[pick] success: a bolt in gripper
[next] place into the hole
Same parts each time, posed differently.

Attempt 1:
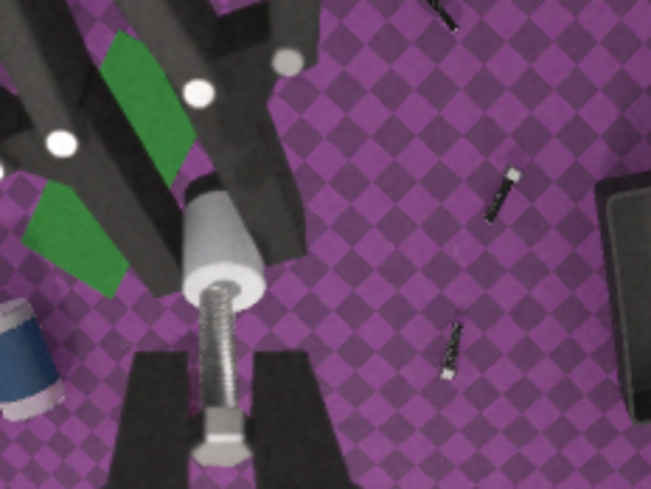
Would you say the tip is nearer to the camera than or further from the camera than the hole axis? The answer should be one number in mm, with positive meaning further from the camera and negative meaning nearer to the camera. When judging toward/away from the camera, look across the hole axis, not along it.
-11.9
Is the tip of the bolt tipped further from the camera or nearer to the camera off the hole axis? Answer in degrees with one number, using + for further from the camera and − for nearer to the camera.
1
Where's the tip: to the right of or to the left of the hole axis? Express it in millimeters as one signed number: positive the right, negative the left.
-1.5
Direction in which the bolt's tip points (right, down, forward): [-0.01, -0.80, 0.60]
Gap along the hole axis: 10.0 mm

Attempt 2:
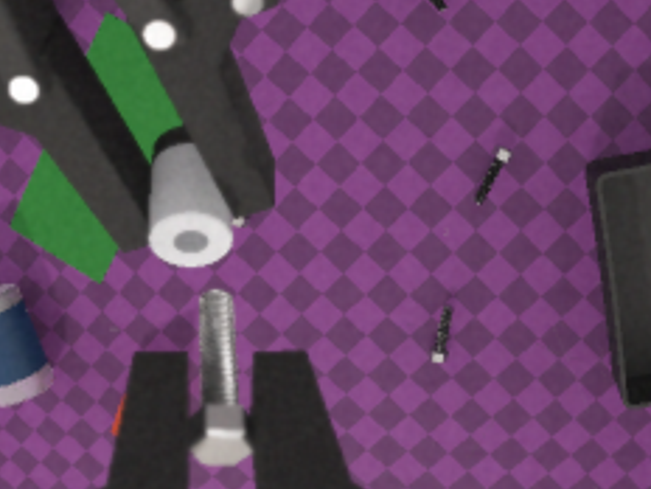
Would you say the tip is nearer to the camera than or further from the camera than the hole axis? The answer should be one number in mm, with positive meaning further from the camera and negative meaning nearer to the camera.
-2.9
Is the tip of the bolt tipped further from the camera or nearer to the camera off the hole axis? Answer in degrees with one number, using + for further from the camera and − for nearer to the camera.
5
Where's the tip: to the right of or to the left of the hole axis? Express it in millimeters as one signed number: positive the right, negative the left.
4.3
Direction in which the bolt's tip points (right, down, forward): [-0.01, -0.75, 0.66]
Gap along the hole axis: 15.5 mm

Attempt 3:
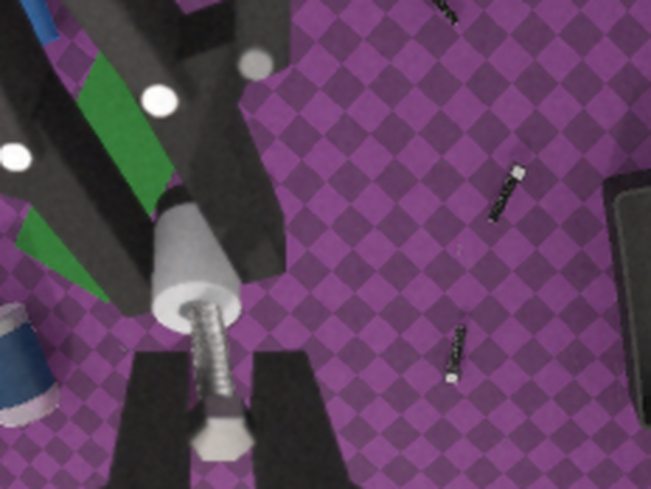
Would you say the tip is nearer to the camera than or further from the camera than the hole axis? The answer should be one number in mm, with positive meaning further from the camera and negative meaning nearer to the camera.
-0.4
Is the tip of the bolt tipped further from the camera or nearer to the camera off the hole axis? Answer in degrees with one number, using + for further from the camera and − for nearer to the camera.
15
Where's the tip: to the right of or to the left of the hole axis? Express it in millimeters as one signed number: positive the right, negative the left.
1.6
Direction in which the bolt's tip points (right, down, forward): [-0.07, -0.63, 0.77]
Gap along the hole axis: 0.9 mm
